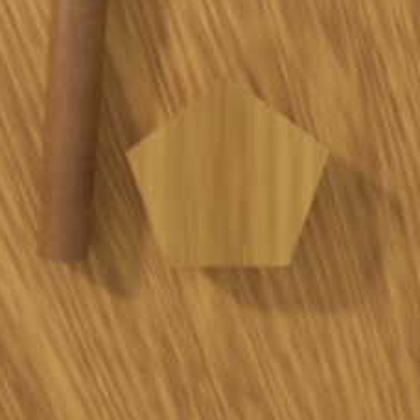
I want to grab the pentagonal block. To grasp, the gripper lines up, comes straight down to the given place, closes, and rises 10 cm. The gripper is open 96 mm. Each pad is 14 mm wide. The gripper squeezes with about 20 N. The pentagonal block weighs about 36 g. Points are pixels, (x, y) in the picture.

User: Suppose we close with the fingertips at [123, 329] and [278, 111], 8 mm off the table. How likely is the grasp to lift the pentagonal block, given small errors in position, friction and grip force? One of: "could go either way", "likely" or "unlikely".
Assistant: could go either way
